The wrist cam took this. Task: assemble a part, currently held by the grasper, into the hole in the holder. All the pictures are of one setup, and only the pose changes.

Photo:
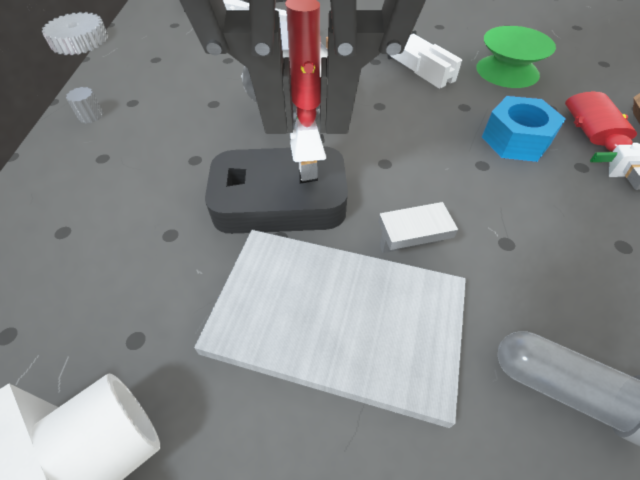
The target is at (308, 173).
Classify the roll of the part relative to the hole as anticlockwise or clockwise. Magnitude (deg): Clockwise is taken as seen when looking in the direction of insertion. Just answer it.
5.0° anticlockwise

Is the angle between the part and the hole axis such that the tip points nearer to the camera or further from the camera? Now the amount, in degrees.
12.0° nearer

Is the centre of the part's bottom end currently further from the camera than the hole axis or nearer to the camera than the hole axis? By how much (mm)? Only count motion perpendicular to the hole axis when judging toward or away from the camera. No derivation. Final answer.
3.4 mm nearer

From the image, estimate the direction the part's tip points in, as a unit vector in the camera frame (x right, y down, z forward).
[0.02, 0.75, 0.66]

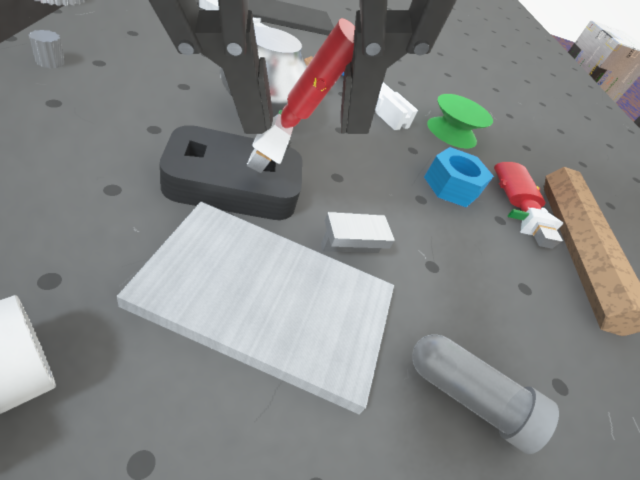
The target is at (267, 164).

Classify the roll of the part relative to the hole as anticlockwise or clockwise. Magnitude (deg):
6.9° clockwise

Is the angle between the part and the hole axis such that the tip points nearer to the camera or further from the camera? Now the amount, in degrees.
2.8° nearer

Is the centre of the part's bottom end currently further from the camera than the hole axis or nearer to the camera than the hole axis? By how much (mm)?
11.0 mm nearer

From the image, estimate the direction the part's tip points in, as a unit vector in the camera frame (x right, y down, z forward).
[-0.59, 0.58, 0.57]

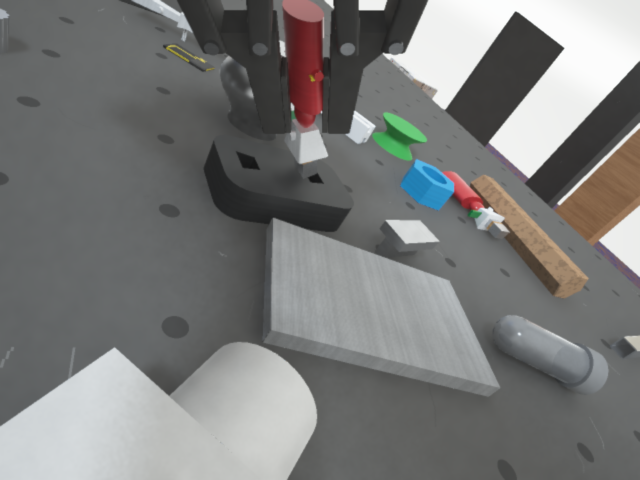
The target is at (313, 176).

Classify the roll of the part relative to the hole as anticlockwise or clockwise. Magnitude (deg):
2.0° anticlockwise

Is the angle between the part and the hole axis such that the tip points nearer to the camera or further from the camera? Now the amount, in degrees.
18.7° further

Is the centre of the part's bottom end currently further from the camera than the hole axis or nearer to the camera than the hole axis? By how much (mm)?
3.1 mm nearer

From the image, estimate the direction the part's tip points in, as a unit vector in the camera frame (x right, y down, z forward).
[0.00, 0.66, 0.75]

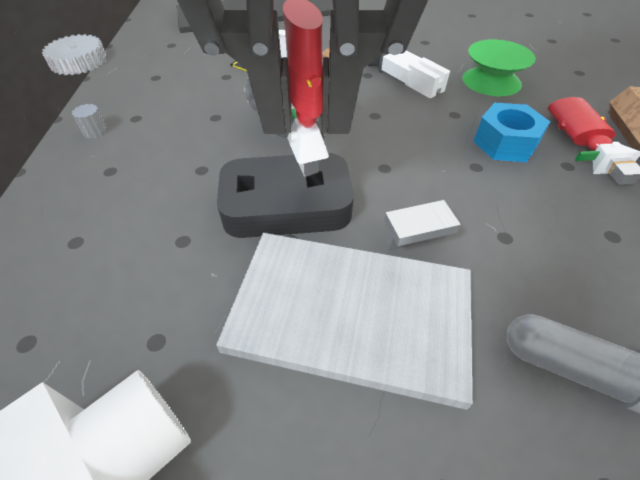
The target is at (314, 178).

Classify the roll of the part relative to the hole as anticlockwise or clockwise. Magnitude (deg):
11.9° anticlockwise

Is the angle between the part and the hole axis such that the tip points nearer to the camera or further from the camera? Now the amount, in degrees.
2.1° further

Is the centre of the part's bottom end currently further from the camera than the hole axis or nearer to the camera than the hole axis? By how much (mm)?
3.6 mm nearer

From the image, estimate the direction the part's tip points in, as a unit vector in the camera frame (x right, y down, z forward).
[0.02, 0.61, 0.79]

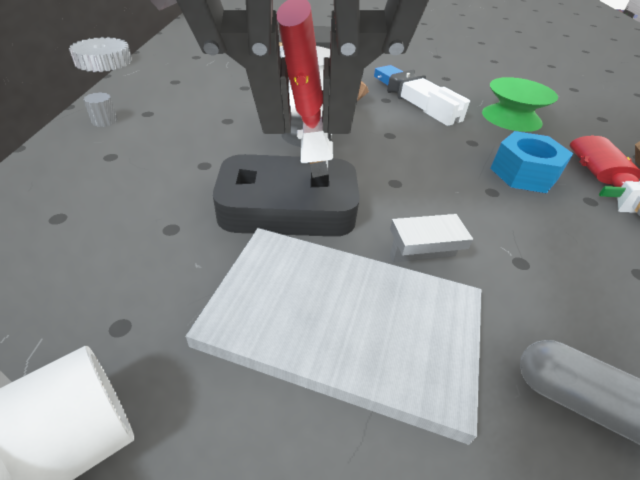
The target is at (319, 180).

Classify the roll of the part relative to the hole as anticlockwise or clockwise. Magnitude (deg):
0.6° clockwise

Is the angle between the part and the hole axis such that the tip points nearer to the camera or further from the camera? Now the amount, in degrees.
6.6° further

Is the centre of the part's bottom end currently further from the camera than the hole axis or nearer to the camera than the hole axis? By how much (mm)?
4.0 mm further

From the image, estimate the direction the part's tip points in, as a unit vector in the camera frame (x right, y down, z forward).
[0.14, 0.64, 0.75]

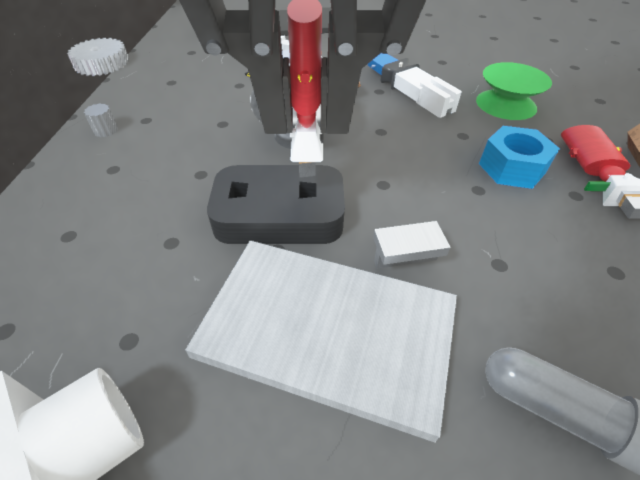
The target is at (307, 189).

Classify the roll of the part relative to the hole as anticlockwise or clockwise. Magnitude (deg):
0.0°

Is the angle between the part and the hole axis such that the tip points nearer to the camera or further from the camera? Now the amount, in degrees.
0.0°

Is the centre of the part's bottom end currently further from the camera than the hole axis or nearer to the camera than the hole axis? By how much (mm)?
0.0 mm

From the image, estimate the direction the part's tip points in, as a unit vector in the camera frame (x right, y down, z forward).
[0.00, 0.66, 0.75]

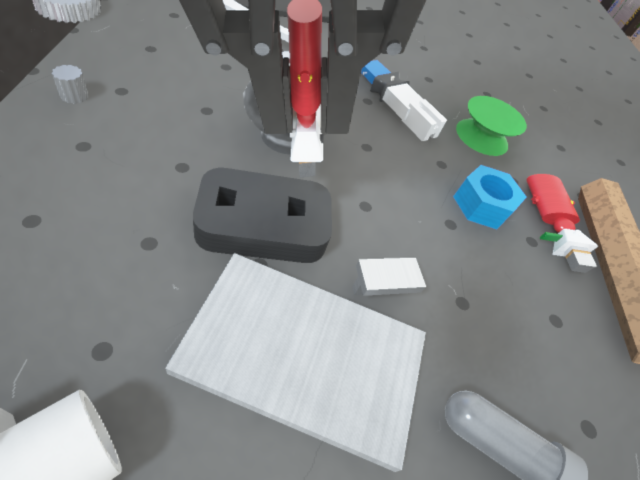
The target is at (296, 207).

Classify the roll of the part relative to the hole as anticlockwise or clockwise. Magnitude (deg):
0.0°

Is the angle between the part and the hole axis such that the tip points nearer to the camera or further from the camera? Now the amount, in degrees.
3.2° nearer

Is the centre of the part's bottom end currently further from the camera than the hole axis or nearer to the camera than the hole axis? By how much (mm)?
8.0 mm further

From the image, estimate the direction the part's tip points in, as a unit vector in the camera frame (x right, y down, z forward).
[0.00, 0.66, 0.75]

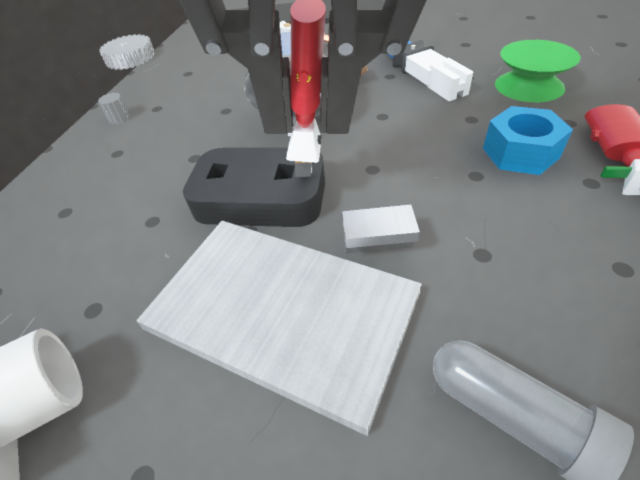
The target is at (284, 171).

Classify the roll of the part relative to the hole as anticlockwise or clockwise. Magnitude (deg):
3.2° anticlockwise

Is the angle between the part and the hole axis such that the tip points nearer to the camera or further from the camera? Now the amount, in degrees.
1.5° further

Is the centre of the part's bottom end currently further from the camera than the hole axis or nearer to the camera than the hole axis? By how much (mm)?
4.9 mm nearer

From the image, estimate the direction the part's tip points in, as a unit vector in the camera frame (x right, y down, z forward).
[-0.04, 0.66, 0.75]
